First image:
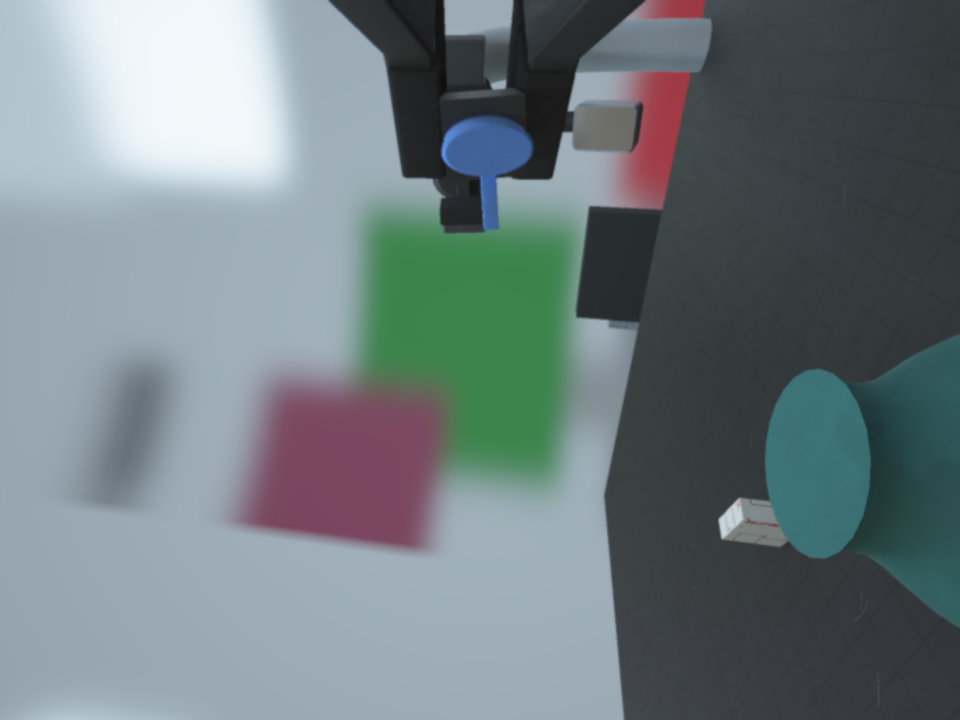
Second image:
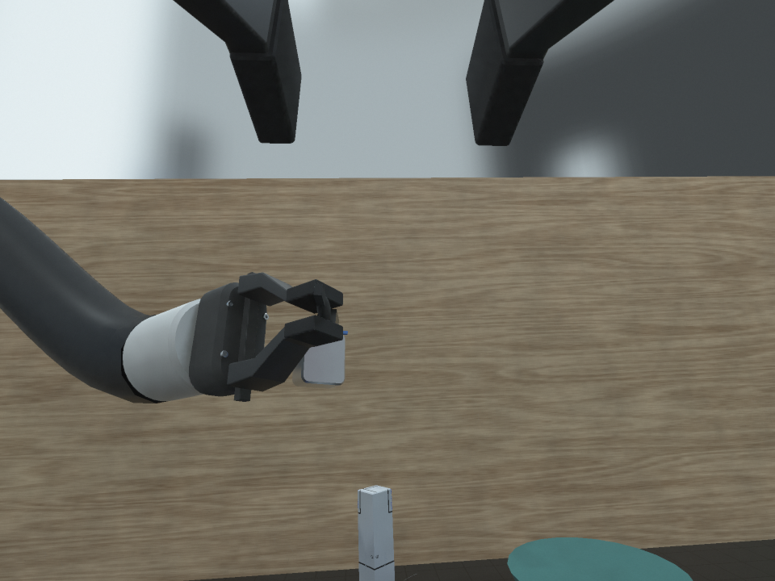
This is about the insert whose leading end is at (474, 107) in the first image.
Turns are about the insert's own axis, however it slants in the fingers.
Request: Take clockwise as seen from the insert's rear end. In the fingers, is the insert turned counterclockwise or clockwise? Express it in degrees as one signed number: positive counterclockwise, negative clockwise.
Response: 5

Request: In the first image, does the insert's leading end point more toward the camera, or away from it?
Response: away

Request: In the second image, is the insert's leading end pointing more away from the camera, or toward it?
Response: toward
